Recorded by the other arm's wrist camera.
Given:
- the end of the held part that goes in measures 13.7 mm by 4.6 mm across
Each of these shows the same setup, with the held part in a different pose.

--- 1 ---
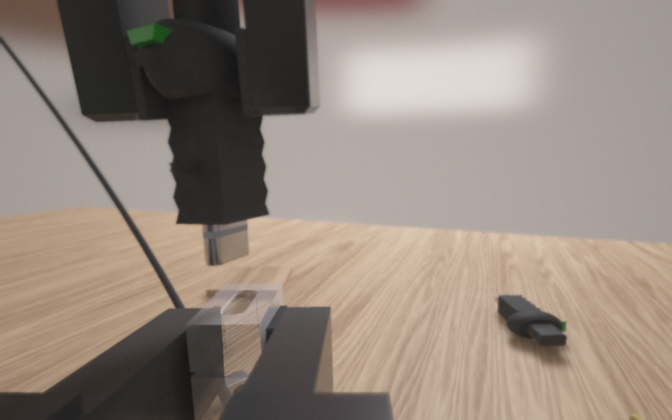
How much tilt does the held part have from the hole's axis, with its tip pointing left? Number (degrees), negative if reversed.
0
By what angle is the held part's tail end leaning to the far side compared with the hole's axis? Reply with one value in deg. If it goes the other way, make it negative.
3
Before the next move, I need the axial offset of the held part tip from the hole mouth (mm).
10 mm

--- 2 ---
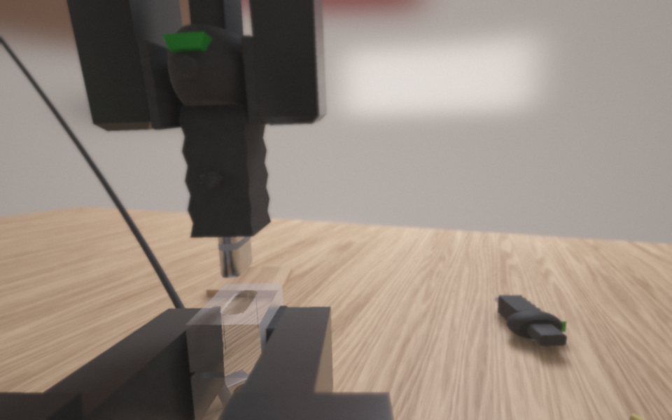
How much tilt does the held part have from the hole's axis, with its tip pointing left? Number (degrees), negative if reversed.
0
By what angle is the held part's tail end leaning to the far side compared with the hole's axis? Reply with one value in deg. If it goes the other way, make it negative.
0
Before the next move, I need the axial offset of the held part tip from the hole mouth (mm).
8 mm

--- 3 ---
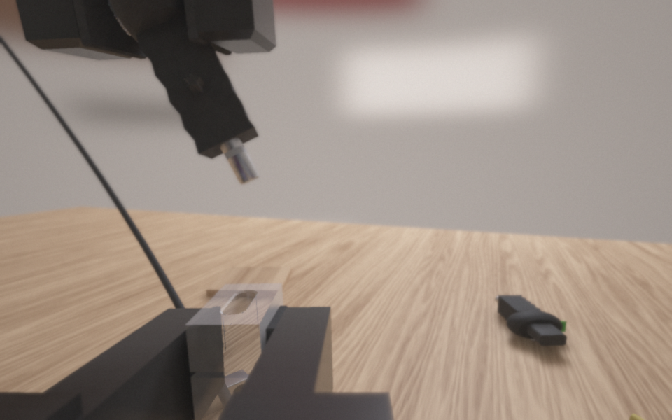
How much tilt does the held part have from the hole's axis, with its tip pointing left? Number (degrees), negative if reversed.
-24
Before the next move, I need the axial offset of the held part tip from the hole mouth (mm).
29 mm

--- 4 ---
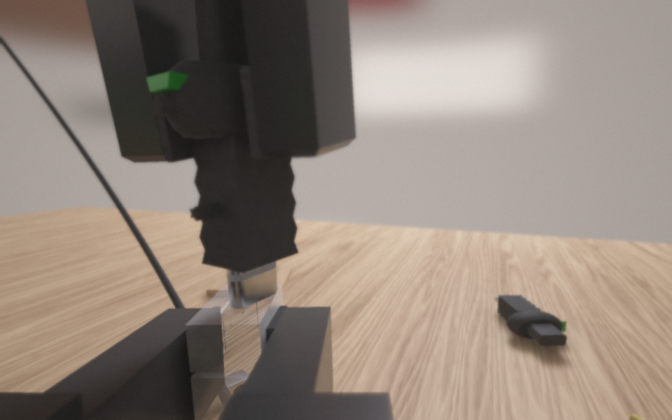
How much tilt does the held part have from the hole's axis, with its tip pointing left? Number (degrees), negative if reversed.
0
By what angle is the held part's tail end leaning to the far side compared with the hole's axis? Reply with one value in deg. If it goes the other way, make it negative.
0
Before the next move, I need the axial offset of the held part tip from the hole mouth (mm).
2 mm

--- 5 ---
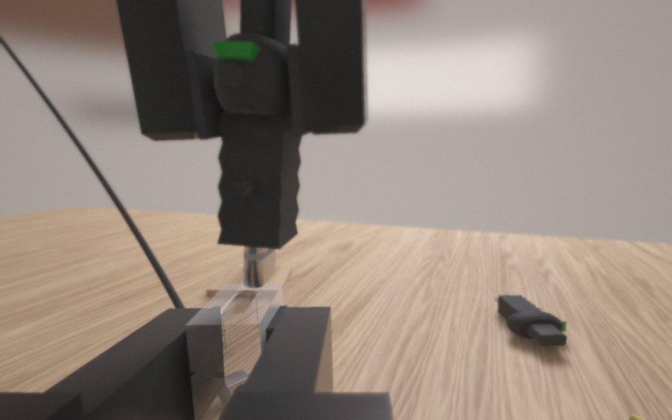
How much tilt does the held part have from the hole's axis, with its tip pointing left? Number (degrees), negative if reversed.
5
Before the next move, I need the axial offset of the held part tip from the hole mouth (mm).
6 mm
